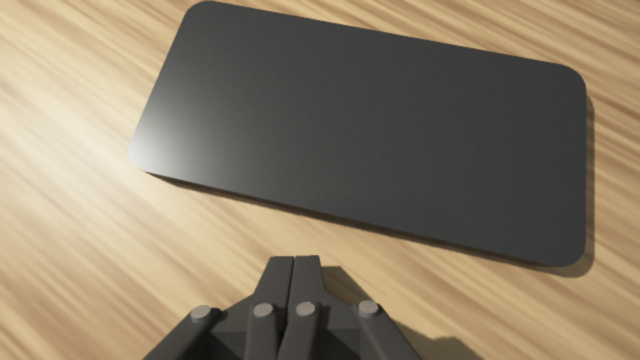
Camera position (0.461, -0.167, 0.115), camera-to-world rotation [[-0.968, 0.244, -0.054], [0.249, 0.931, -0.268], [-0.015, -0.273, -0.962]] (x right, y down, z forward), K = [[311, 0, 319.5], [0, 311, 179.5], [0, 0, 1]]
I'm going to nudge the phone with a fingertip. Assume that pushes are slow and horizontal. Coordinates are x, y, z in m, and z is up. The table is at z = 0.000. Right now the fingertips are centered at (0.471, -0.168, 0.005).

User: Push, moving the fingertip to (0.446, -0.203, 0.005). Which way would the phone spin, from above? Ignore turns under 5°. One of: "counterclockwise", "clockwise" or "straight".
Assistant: straight

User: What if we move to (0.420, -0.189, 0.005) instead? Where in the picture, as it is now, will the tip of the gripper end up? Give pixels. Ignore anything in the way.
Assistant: (419, 175)
